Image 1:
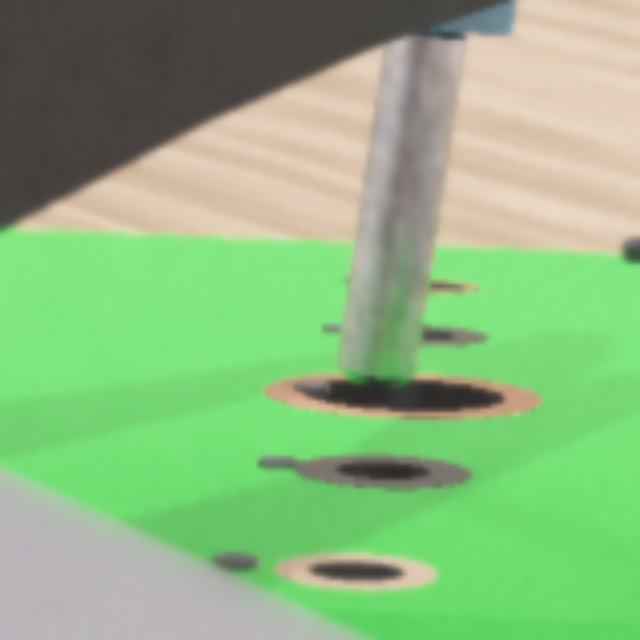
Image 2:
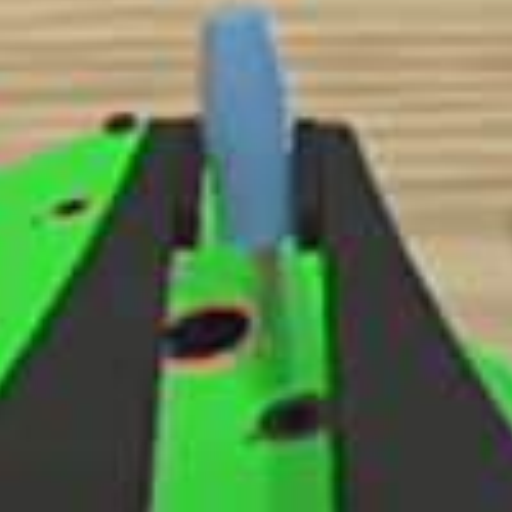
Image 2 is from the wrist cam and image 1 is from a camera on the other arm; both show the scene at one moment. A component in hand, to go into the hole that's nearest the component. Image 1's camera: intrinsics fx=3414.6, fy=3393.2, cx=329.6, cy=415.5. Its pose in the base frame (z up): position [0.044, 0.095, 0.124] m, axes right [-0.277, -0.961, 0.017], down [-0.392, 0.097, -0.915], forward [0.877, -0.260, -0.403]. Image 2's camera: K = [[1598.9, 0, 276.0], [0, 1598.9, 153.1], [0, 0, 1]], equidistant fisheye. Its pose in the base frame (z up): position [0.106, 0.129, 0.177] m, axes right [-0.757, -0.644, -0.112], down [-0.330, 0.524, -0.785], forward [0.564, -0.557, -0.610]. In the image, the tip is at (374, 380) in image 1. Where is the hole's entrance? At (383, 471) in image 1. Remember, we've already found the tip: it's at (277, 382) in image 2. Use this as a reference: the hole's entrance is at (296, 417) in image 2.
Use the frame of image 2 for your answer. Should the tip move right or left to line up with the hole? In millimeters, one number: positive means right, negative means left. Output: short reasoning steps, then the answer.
Tip at (277, 382), hole at (296, 417)
Gap along the axis ≈ 4.4 mm
Pushed straight in, it lands at (287, 416)
Its miss has a component of 8.8 px left
Scale that way ≈ 9.51 px/mm
Offset = 8.8 / 9.51 = 0.9 mm
Answer: 0.9
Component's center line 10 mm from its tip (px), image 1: (404, 182)
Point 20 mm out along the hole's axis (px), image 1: (398, 66)
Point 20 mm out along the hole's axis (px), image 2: (252, 255)
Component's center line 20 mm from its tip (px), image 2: (255, 211)
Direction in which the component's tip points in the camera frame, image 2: [0.11, 0.90, 0.41]
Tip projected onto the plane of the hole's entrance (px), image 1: (370, 467)
